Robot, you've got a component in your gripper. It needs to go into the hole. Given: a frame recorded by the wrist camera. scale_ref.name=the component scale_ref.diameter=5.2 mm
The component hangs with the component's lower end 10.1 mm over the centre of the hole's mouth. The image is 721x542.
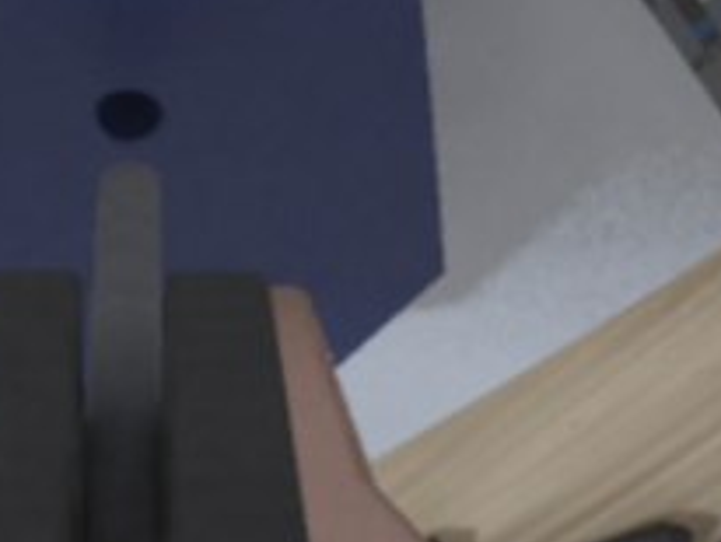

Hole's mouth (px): [128, 119]
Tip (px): [130, 185]
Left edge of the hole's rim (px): [95, 119]
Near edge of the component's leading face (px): [131, 162]
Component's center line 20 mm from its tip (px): [125, 370]
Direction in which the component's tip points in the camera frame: [0.01, -0.74, 0.67]
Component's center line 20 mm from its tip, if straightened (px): [128, 368]
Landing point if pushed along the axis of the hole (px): [131, 111]

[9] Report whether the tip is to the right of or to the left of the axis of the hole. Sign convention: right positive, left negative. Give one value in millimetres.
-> +0.2

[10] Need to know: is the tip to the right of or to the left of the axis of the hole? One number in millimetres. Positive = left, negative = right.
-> -0.2

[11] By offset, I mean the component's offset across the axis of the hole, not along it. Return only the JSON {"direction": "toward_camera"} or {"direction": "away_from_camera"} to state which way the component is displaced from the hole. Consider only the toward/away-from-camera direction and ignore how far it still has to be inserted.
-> {"direction": "toward_camera"}

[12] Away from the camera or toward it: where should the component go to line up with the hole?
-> Away from it
